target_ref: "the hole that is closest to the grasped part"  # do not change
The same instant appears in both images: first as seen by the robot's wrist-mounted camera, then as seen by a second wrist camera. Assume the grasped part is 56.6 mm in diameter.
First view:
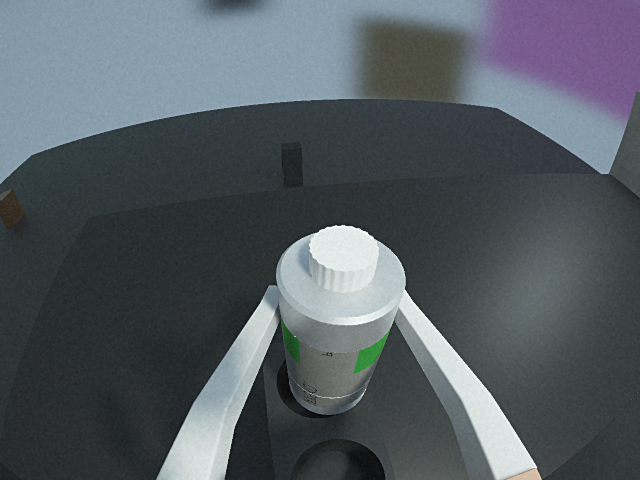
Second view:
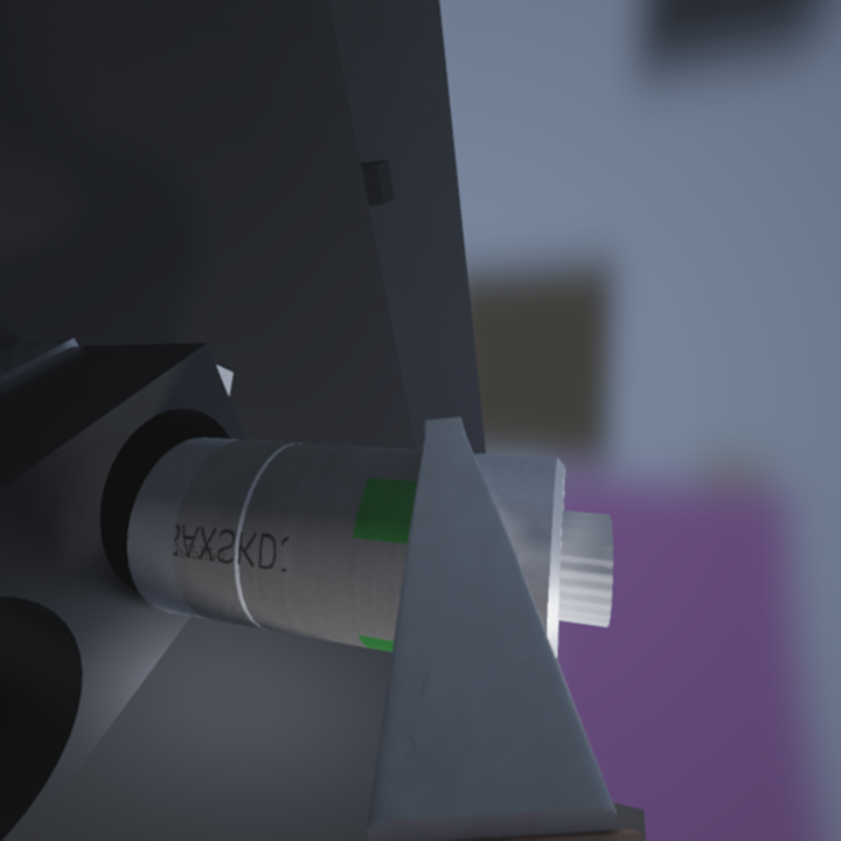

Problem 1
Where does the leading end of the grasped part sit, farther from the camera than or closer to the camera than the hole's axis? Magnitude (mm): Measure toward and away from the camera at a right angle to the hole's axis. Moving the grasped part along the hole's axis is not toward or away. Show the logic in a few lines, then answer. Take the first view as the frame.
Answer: The first view: leading end at (327, 380), hole at (317, 380)
The second view: leading end at (193, 521), hole at (182, 500)
Let g be the gap along the axis, d the offset away from the first view's camera, and s the offset to the right in the first view
s ≈ 7.8 mm
In the first view it looks 0.2 mm out along the axis: 0.38 g + 0.92 d - 0.04 s = 0.2
In the second view it looks 4.2 mm out along the axis: 0.74 g + 0.56 d + 0.36 s = 4.2
Solving: g = 2.1 mm, d = -0.3 mm
Answer: 0.3 mm closer
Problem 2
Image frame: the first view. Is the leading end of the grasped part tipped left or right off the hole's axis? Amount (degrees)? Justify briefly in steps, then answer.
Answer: Leading end at (327, 380)
50 mm back along its center line: (332, 347)
If it were straight, that would be at (330, 348)
The difference has a component of 1.9 px right
At about 1.67 px/mm, that's 1.9 / 1.67 = 1.1 mm
Its back end leans asin(1.1 / 50) = 1° that way, so its leading end points left
Answer: 1° left
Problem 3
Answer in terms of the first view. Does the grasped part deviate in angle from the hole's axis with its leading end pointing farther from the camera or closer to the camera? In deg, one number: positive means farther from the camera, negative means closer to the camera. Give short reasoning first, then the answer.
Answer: If it were straight, the grasped part would be seen about 22° from end-on
It's seen about 24° from end-on
Its back end leans 24 - 22 = 2° farther from the camera, so its leading end points closer to the camera
Answer: -2
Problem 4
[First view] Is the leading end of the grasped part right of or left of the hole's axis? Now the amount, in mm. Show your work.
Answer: Leading end at (327, 380), hole at (317, 380)
Gap along the axis ≈ 2.1 mm
Pushed straight in, it lands at (327, 381)
Its miss has a component of 10.5 px right
Scale that way ≈ 1.35 px/mm
Offset = 10.5 / 1.35 = 7.8 mm
Answer: 7.8 mm right
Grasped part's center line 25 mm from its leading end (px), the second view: (258, 529)
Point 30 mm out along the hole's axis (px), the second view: (260, 507)
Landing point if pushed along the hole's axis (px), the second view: (187, 521)
